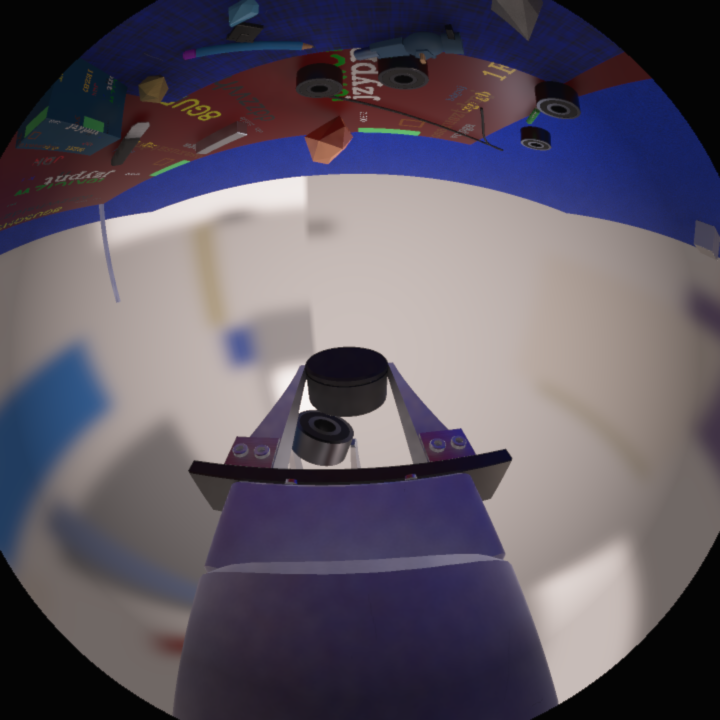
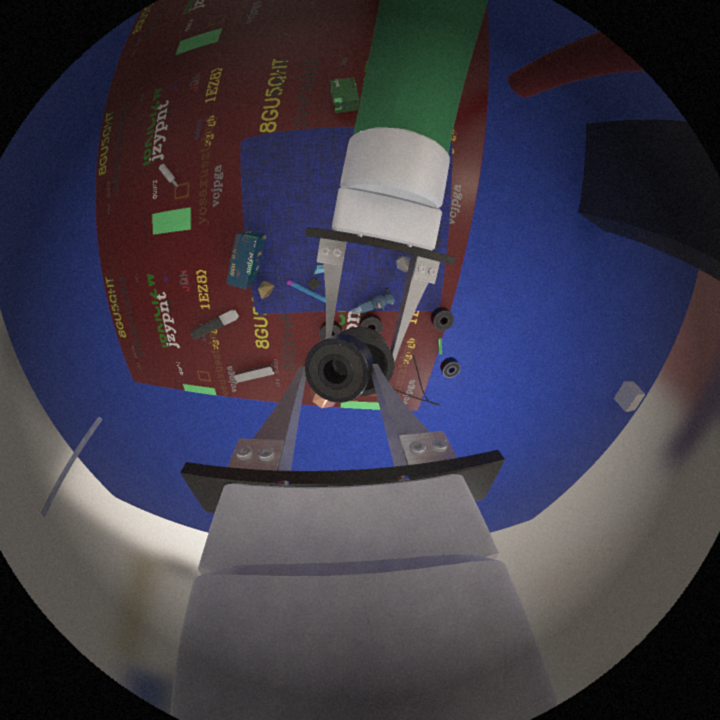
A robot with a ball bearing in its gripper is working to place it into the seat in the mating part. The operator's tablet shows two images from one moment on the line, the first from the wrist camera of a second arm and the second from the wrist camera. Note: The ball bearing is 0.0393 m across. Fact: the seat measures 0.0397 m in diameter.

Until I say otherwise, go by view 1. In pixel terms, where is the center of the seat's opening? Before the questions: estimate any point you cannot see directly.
(347, 394)

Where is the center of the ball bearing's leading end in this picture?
(324, 425)

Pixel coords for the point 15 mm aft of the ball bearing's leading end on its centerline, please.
(319, 443)

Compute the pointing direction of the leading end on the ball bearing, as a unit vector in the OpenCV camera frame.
[0.30, -0.93, -0.22]

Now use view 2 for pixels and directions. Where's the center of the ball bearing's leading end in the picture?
(343, 364)

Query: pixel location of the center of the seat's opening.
(361, 368)

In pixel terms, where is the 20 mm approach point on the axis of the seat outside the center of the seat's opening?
(364, 381)

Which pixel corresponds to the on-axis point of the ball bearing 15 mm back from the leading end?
(336, 370)

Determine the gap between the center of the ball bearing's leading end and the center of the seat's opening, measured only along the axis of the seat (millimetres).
17.1 mm

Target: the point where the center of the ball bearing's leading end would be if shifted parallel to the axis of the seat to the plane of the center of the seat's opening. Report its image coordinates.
(342, 353)

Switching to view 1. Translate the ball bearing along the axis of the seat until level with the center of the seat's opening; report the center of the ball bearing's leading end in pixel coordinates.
(322, 403)

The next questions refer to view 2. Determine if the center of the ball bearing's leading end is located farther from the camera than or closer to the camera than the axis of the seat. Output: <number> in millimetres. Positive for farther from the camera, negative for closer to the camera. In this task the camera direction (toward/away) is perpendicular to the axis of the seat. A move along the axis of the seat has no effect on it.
-13.7

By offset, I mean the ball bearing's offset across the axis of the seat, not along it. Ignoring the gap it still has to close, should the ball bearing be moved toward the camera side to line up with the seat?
No

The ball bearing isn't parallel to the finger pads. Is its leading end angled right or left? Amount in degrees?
Right, 17 degrees

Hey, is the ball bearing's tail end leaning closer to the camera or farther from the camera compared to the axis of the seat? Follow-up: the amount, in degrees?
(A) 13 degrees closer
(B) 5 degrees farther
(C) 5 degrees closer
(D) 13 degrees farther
A

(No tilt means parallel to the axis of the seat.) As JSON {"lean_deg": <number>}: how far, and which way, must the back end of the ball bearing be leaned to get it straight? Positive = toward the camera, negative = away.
{"lean_deg": -13}

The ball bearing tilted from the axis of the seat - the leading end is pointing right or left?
Right

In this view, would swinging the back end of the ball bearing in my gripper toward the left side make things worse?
Yes
